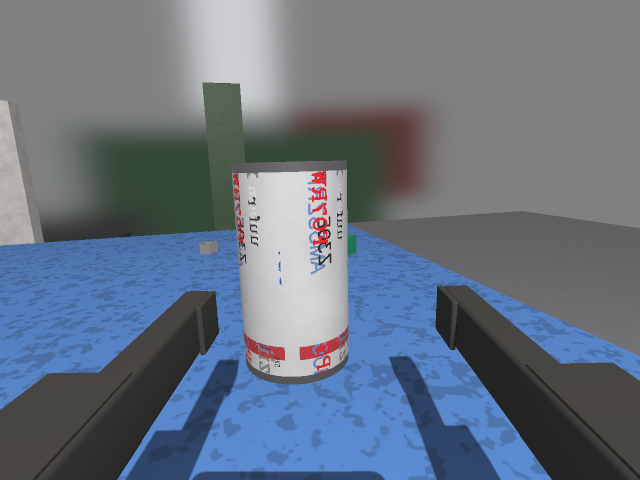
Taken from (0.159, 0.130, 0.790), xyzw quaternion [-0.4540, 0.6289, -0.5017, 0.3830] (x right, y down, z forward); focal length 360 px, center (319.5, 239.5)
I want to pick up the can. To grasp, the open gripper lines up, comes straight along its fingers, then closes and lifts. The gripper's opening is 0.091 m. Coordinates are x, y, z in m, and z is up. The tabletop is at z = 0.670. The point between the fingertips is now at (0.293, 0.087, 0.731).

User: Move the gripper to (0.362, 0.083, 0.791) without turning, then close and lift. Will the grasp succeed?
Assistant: Yes

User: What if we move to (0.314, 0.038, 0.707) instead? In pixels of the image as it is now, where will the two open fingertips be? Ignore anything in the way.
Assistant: (317, 325) and (492, 322)

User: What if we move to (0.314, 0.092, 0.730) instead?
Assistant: (206, 299) and (401, 295)
